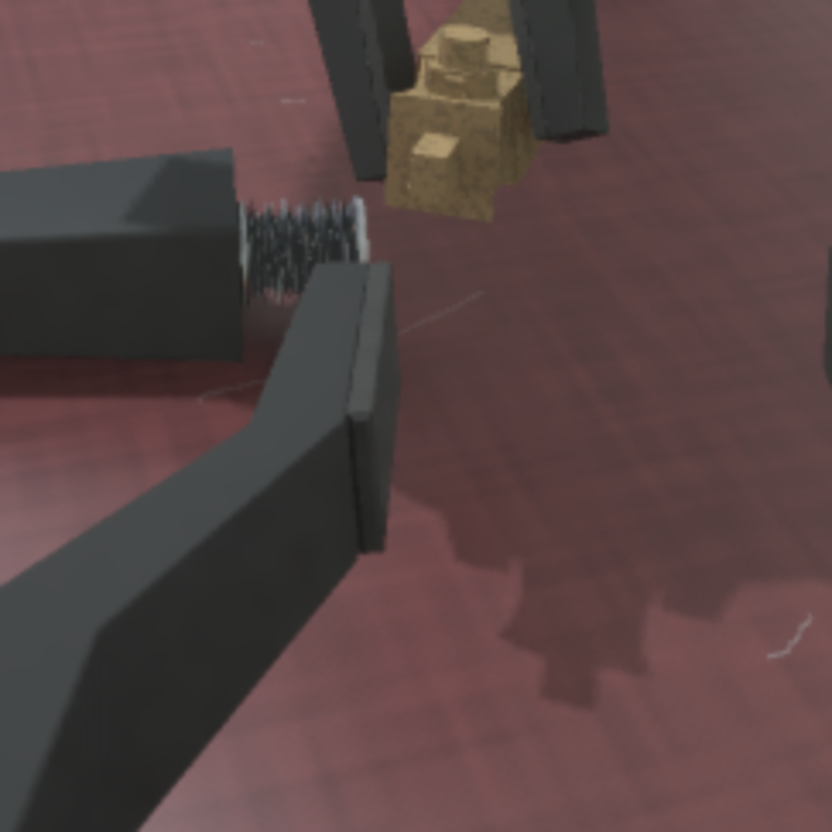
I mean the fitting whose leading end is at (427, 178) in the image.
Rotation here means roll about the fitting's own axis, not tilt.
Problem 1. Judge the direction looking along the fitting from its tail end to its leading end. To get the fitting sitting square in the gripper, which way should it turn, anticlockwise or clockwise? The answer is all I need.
Clockwise
